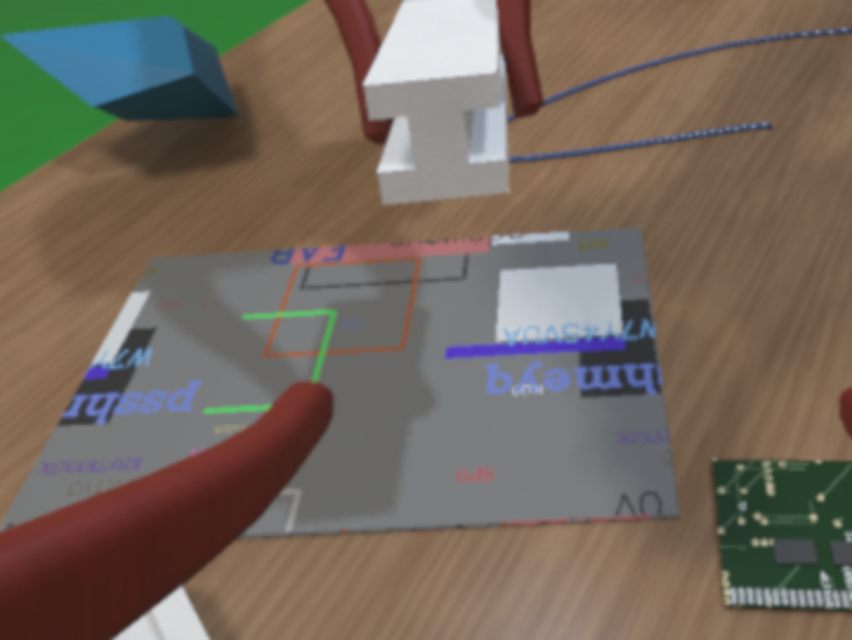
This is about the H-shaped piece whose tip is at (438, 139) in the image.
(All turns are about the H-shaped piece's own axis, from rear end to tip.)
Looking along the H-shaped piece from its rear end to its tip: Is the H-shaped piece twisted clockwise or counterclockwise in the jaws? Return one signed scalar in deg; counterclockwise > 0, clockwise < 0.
5
